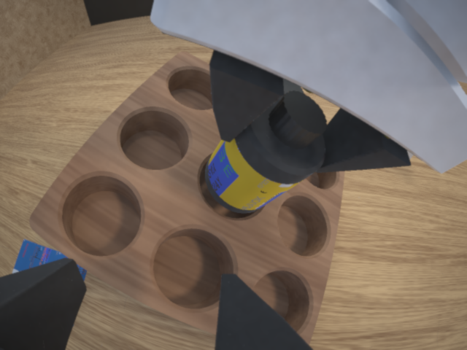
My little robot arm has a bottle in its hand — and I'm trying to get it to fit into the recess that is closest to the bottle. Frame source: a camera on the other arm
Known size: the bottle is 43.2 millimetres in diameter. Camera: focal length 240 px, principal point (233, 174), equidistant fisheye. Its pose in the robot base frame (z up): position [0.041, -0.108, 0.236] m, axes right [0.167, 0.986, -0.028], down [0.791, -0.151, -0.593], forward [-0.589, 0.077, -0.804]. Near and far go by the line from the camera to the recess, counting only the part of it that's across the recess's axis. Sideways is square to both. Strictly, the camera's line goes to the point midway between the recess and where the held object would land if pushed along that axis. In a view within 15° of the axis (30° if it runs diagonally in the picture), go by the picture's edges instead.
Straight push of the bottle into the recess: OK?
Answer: Yes. It's lined up and straight, so guide it straight in.
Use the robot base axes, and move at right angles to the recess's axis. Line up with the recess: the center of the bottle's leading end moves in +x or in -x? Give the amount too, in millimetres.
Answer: 0 mm
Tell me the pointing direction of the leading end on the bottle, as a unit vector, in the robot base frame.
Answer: [-0.22, -0.38, -0.90]
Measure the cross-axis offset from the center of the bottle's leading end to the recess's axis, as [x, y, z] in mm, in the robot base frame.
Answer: [0.0, -0.1, 0.1]
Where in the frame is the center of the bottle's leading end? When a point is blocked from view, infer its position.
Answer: (238, 180)
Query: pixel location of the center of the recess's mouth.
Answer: (234, 183)
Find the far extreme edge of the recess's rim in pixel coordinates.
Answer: (254, 163)
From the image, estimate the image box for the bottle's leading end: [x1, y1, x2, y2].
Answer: [207, 152, 266, 210]
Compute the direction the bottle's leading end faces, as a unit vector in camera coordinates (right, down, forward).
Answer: [-0.38, 0.42, 0.83]
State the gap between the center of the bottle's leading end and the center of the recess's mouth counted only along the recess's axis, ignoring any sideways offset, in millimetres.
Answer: 5 mm
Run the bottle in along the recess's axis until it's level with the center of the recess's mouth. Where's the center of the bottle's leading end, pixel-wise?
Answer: (235, 183)
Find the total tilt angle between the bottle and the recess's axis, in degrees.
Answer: 0°
